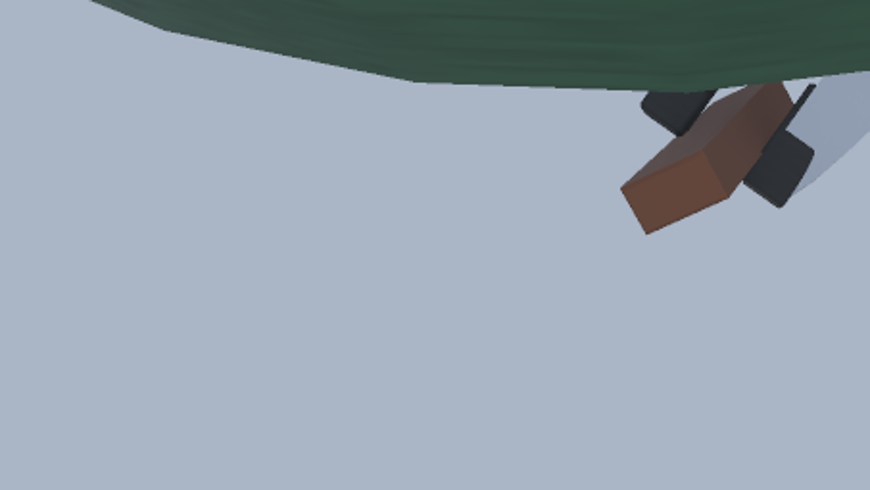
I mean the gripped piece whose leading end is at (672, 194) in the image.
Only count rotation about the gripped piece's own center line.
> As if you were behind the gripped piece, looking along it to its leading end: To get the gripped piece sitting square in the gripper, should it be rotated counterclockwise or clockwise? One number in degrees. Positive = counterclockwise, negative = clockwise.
-29
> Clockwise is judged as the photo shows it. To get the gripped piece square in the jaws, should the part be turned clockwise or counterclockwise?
Counterclockwise
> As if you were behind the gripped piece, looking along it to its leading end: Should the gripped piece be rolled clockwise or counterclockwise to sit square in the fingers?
Clockwise
